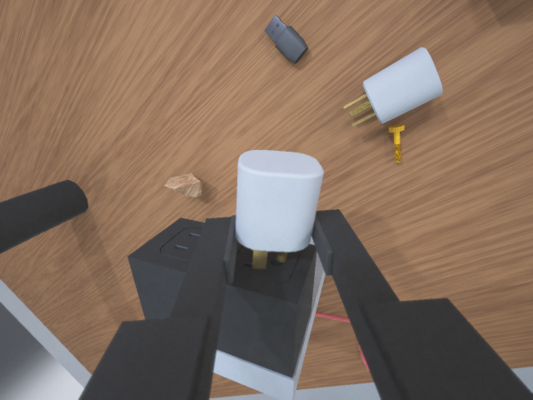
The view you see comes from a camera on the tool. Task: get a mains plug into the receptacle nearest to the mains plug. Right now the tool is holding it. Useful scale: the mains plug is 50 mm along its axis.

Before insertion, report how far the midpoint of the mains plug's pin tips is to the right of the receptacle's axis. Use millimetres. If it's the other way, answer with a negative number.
+2.1
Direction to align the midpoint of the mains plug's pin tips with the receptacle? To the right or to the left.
Left
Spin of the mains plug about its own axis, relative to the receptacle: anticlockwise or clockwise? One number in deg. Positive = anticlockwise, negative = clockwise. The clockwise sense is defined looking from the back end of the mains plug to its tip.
+23
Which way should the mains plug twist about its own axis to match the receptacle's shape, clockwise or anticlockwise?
Clockwise
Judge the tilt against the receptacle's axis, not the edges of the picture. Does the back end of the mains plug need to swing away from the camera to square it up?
Yes
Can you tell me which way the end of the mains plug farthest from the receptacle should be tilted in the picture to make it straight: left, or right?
Left
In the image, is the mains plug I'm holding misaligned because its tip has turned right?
No
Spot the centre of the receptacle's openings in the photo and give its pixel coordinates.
(265, 259)
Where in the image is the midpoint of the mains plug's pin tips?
(269, 259)
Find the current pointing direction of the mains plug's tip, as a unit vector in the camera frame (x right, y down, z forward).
[-0.08, 0.89, 0.46]
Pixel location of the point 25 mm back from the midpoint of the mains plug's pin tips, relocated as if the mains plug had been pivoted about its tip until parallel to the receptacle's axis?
(269, 214)
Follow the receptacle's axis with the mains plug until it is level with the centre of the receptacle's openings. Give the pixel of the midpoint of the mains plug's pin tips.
(269, 261)
